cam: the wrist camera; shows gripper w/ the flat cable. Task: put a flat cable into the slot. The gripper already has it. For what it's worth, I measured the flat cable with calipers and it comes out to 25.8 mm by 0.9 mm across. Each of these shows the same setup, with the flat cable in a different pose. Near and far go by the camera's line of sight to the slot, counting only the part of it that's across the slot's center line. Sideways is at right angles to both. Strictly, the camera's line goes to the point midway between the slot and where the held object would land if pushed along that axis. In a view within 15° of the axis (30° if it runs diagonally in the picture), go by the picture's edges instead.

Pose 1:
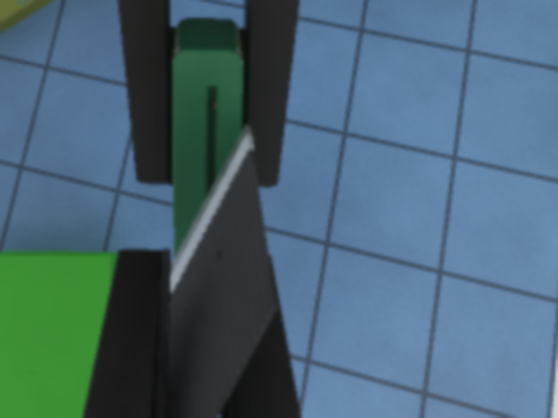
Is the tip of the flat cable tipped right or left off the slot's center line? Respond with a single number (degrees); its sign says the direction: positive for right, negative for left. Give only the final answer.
-0.1
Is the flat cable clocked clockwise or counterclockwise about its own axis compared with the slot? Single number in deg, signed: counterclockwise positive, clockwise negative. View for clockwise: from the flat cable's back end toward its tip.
-26.5
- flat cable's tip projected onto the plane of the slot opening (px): [210, 189]

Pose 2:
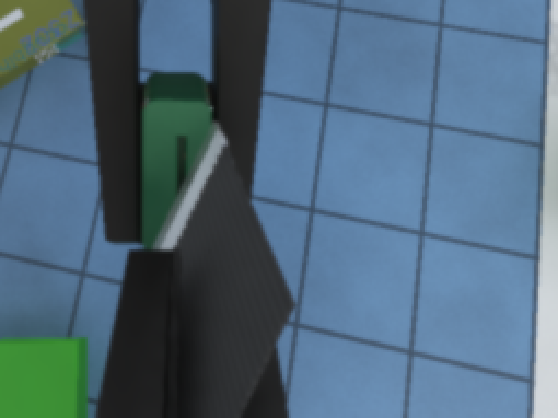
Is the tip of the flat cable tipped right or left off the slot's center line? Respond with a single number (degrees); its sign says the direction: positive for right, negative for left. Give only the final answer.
-5.1
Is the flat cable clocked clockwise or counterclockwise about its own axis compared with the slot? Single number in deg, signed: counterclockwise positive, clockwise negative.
-25.2
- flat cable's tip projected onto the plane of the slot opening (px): [181, 193]

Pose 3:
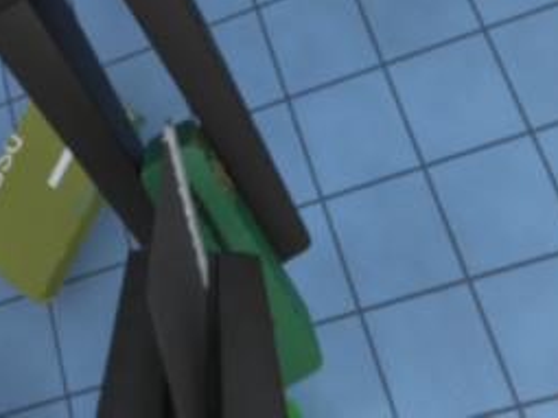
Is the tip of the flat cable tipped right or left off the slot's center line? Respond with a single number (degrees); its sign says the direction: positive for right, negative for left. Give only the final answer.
+2.0
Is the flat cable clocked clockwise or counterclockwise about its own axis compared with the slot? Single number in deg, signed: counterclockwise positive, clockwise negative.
-17.1
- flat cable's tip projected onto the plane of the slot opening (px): [187, 189]

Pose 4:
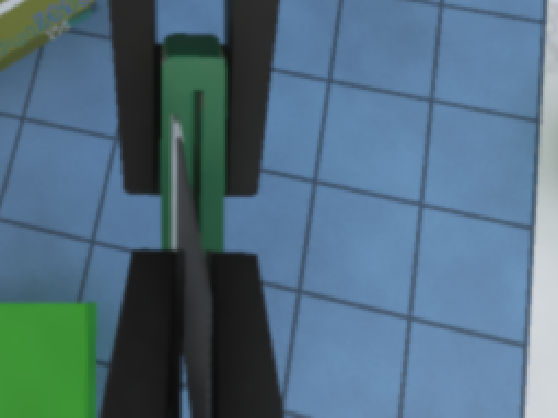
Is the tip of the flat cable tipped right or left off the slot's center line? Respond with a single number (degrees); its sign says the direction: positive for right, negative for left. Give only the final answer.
-3.0
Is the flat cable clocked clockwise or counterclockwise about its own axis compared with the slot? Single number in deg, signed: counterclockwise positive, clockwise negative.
+0.4
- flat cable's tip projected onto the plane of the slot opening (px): [174, 167]

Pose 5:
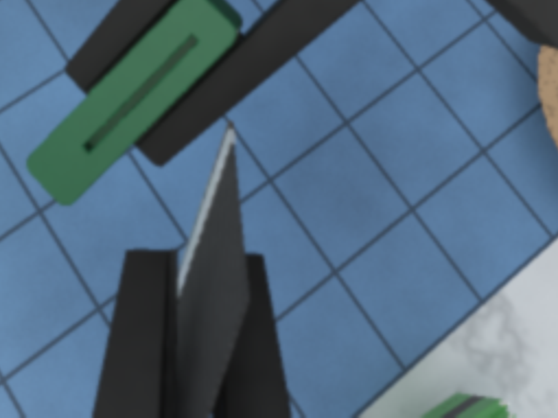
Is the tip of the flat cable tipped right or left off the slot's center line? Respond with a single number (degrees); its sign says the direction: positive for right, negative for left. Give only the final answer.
-8.5
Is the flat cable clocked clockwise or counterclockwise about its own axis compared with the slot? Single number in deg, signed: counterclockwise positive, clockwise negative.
+25.9
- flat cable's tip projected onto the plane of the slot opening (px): [207, 190]

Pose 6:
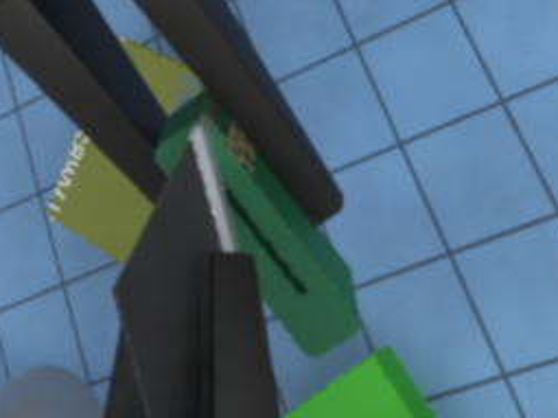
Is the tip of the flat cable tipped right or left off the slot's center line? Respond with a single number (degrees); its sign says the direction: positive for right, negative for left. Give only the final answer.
+5.1
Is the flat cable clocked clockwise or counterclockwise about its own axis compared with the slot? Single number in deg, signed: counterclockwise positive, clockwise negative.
-22.4
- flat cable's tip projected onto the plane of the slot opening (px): [223, 192]

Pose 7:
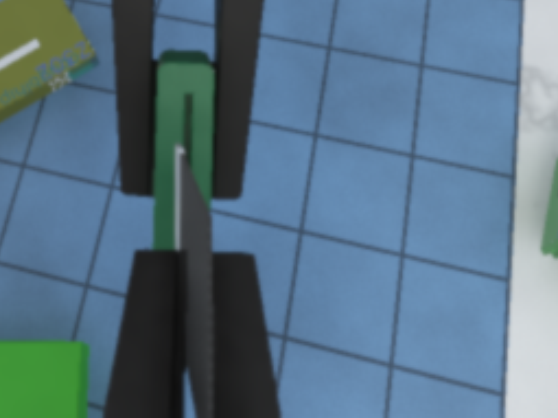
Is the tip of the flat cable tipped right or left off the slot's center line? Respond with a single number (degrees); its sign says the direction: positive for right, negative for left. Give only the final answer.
-3.1
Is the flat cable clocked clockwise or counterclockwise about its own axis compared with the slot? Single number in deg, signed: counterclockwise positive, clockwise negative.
+1.5
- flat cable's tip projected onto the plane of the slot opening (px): [176, 173]
